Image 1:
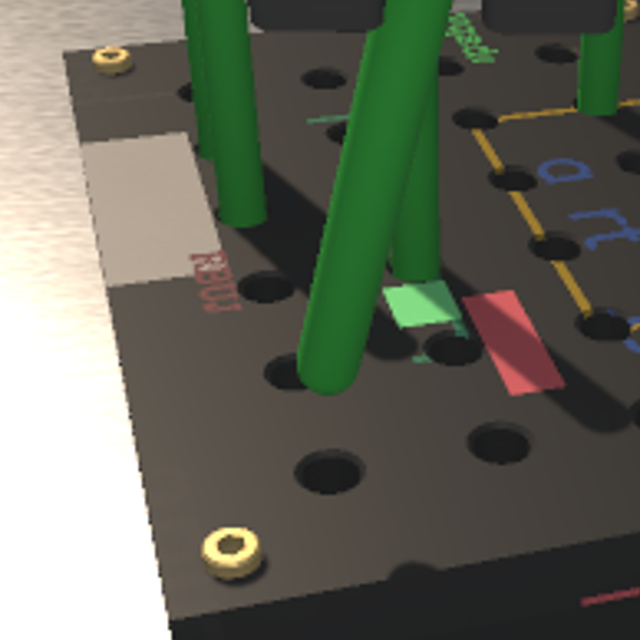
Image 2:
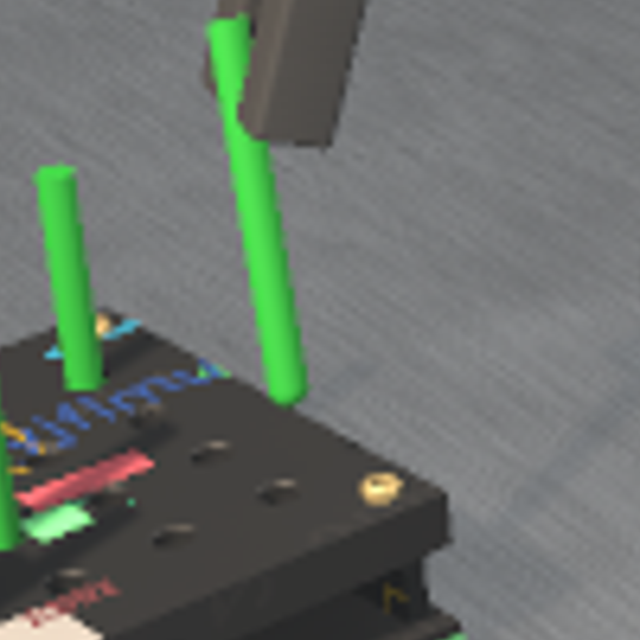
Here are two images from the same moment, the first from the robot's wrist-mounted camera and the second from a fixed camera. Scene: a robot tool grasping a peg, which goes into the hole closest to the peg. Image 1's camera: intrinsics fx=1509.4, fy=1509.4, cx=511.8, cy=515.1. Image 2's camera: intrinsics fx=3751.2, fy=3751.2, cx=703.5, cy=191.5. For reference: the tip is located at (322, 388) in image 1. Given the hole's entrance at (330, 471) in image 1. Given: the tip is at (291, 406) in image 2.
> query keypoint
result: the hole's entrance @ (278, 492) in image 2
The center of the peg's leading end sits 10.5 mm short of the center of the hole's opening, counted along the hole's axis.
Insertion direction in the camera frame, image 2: [0.07, 0.92, 0.39]
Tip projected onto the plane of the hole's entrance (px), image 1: (329, 494)
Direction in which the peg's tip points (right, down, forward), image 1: [-0.26, 0.72, 0.64]
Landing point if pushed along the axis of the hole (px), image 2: (301, 485)
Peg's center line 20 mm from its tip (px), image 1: (376, 159)
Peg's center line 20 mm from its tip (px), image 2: (264, 241)
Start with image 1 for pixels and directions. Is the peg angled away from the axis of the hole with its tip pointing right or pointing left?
Left
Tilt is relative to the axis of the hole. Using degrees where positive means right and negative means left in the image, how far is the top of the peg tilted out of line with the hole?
14°
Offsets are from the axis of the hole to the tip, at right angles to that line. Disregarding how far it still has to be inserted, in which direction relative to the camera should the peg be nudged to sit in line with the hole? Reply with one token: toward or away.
away
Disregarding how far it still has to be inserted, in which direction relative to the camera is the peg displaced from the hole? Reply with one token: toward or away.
toward
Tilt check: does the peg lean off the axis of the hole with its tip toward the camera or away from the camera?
Away
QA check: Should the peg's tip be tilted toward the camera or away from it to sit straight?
The tip should be tilted 3° toward the camera.
